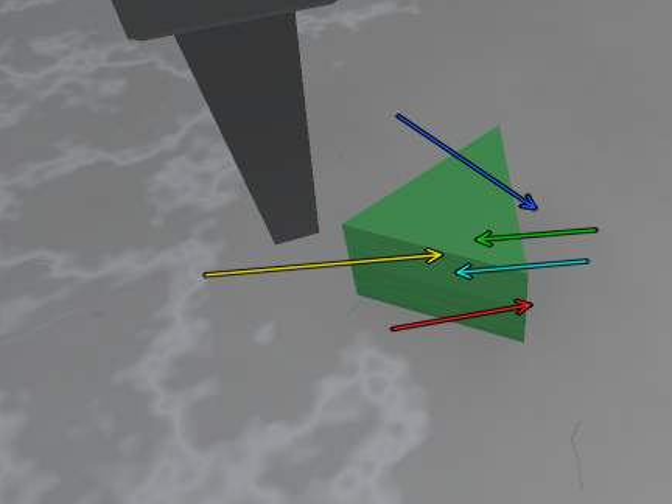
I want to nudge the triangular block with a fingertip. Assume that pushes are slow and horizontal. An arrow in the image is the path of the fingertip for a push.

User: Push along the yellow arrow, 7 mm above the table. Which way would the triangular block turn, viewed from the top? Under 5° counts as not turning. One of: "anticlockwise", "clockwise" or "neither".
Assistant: anticlockwise
